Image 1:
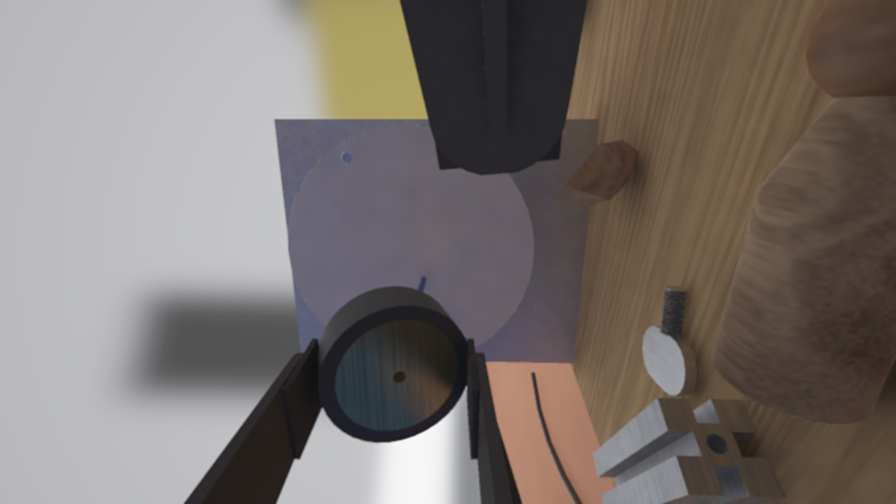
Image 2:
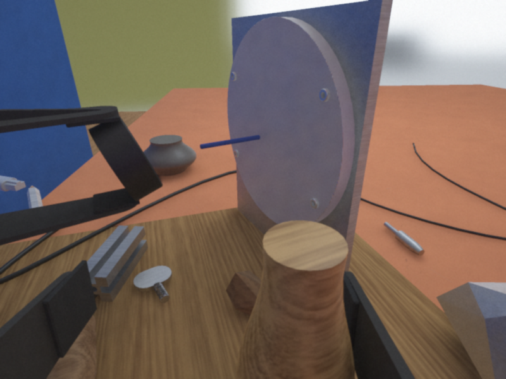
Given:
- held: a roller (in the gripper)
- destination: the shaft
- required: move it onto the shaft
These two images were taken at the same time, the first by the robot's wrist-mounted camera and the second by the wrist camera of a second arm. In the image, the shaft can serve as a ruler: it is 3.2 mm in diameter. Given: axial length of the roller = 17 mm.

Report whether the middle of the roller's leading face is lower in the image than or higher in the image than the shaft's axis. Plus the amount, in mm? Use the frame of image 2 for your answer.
2.8 mm higher

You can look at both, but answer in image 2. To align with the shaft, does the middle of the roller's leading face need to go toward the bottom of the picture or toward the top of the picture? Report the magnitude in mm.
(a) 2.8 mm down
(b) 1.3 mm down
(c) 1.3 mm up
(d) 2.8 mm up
a

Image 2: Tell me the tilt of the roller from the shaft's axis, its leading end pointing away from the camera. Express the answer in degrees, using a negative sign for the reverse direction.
-7

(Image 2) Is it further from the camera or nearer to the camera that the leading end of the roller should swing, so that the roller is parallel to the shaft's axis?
further

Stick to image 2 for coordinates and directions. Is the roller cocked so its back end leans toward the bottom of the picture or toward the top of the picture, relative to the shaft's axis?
down

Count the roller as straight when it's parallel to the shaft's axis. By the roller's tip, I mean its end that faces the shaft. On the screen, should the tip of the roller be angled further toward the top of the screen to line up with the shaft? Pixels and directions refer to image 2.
No

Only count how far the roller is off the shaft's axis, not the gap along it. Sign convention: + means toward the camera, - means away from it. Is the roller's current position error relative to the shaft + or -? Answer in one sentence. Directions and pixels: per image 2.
The error is +.

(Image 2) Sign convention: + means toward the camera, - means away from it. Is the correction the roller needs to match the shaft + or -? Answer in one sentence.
The correction is -.

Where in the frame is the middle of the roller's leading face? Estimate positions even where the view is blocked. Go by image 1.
(389, 349)

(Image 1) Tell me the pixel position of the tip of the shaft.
(414, 313)

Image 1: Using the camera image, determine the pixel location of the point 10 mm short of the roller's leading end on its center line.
(395, 364)

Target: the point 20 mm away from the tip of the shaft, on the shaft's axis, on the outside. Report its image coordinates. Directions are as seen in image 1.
(408, 335)

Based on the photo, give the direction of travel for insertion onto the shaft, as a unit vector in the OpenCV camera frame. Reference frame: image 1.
[0.03, -0.27, 0.96]

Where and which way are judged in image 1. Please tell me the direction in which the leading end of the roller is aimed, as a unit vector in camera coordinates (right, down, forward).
[-0.32, -0.26, 0.91]

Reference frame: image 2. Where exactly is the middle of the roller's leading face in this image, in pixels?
(141, 151)

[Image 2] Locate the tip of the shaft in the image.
(200, 146)

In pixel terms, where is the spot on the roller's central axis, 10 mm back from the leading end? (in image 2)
(125, 160)

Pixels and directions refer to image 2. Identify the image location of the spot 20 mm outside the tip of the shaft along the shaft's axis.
(169, 151)

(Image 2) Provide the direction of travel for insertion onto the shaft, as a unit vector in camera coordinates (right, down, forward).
[0.87, -0.22, 0.44]

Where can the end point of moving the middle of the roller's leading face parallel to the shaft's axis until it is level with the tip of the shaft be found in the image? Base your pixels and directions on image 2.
(201, 142)

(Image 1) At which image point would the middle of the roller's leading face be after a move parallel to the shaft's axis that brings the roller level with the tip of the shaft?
(404, 305)
